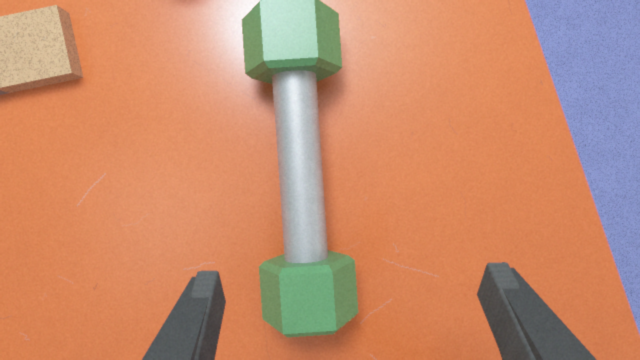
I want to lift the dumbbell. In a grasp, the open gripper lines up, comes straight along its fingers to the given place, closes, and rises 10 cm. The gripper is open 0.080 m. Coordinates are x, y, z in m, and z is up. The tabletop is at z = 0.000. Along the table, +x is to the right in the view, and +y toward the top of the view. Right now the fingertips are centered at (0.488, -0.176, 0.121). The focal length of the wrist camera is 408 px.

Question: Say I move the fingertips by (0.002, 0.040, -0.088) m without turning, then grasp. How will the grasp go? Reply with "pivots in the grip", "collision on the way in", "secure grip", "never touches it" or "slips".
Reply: slips
